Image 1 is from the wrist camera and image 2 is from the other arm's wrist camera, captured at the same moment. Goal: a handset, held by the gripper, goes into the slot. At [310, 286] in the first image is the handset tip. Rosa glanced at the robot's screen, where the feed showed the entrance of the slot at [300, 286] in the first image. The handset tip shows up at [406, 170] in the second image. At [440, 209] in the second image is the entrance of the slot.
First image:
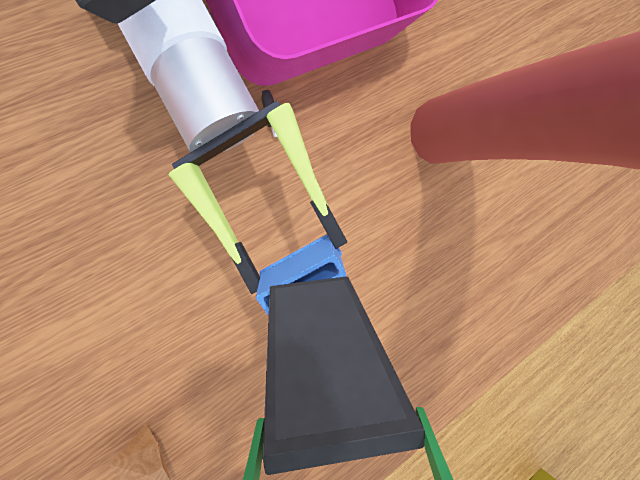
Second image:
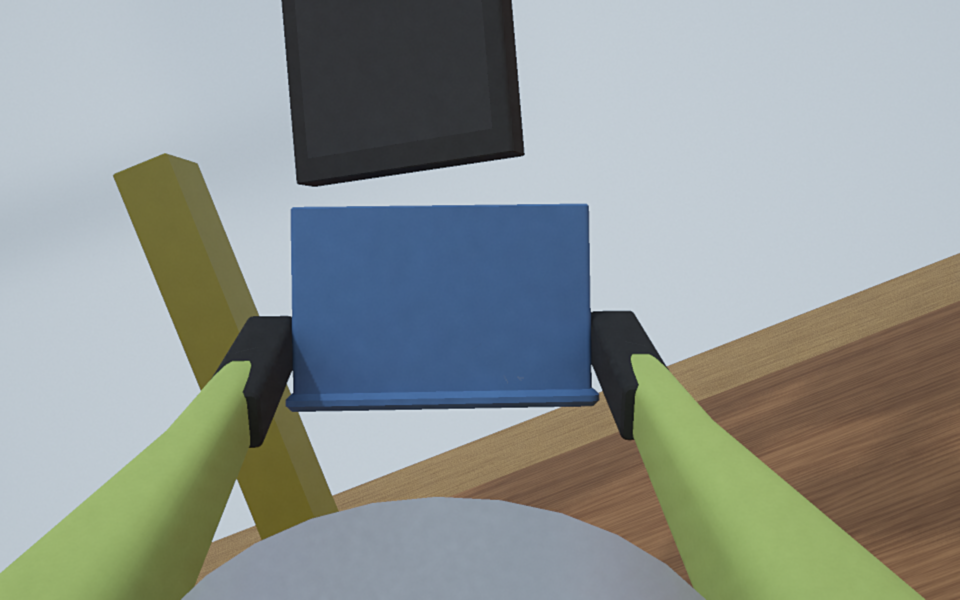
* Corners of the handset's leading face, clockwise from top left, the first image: [269, 285], [348, 275], [349, 287], [271, 297]
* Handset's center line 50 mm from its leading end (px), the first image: [319, 329]
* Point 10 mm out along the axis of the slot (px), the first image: [301, 293]
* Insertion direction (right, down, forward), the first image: [-0.06, -0.33, 0.94]
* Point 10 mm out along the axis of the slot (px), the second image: [440, 161]
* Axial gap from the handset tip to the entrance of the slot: 8 mm
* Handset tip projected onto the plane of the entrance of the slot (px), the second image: [407, 209]
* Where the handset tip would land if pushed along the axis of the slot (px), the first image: [309, 280]
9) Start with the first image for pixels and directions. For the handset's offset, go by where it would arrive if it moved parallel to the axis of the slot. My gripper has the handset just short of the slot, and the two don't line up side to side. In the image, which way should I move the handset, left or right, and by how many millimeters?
Left, 6 mm
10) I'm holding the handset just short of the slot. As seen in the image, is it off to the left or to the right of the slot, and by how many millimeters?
To the right, 6 mm
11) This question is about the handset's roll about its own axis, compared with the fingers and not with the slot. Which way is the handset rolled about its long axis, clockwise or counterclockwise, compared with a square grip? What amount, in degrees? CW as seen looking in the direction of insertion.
Counterclockwise, 0.2°
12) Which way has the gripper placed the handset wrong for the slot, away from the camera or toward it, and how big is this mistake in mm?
Toward the camera, 4 mm.
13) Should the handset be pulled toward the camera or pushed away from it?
pushed
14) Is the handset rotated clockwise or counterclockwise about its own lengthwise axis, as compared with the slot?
Clockwise
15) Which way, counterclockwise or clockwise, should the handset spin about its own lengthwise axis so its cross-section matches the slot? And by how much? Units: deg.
Counterclockwise, 24.3°
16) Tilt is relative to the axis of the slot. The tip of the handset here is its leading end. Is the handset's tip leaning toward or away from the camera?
It's leaning away from the camera.
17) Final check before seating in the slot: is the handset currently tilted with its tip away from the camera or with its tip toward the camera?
It is tilted with its tip 1.9° away from the camera.
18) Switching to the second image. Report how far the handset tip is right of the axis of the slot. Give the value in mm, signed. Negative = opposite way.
-7
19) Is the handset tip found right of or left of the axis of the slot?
Left
